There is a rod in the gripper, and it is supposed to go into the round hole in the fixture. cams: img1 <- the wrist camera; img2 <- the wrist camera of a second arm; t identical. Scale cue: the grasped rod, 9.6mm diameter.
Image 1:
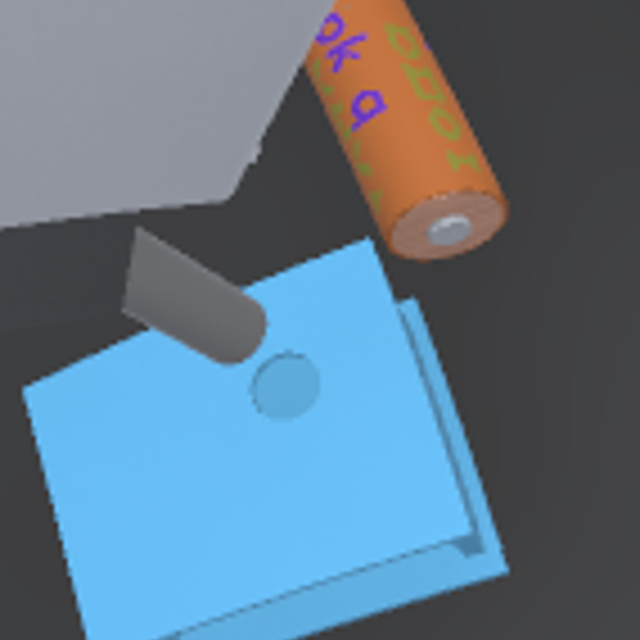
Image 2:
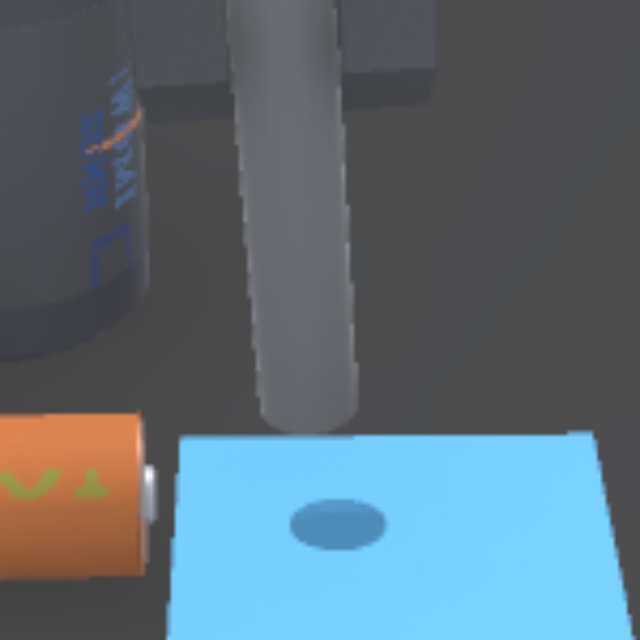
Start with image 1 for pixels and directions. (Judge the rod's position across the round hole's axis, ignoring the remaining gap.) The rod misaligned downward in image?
No

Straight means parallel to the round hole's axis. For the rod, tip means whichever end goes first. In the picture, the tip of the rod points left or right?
right

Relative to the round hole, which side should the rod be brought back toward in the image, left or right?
Right
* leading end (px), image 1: (233, 330)
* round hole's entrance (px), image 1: (285, 386)
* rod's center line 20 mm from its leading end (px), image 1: (134, 272)
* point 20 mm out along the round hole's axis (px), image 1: (222, 331)
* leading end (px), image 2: (308, 404)
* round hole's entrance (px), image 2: (338, 524)
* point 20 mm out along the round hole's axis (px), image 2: (337, 350)
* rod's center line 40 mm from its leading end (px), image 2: (284, 51)
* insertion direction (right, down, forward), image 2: [0.00, 0.85, 0.53]
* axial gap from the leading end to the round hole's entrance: 1.4 cm
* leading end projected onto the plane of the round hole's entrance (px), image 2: (309, 526)
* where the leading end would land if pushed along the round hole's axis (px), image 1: (277, 368)
